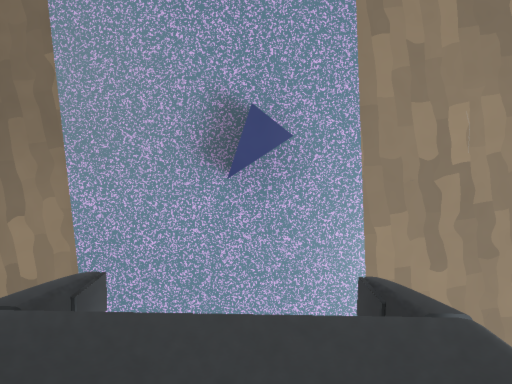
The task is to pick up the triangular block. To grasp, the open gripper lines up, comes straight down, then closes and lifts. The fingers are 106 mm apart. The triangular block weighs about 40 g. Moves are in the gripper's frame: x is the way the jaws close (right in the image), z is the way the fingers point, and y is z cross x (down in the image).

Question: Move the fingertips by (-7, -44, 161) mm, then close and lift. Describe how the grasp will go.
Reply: It's held firmly, and lifts cleanly.
